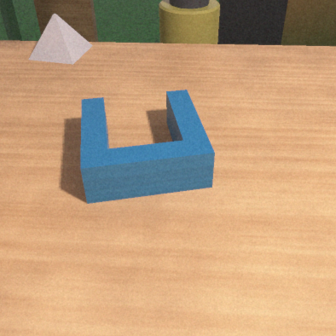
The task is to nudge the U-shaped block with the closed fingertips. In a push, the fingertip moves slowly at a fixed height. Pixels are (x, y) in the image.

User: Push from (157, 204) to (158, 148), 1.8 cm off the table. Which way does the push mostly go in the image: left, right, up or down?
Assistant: up

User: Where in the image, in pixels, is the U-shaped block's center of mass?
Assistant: (143, 146)

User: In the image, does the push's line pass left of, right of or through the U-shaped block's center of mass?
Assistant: Right of it

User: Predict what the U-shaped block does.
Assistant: It slides, and turns counterclockwise by about 20° (seen from above).
